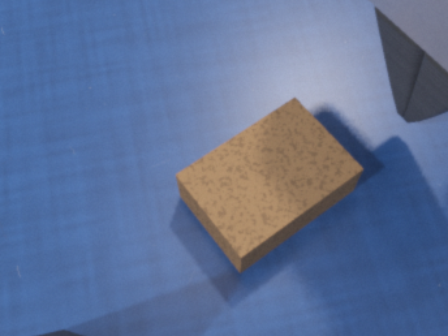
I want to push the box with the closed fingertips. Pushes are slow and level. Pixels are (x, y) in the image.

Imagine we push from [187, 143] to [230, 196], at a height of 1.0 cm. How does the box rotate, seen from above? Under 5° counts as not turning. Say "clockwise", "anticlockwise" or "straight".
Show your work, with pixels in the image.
In the image, it goes mostly down.
The center of mass is at [268, 183].
The push's line passes left of the center of mass.
Pushing down, left of the center of mass, turns it counterclockwise.
Answer: anticlockwise
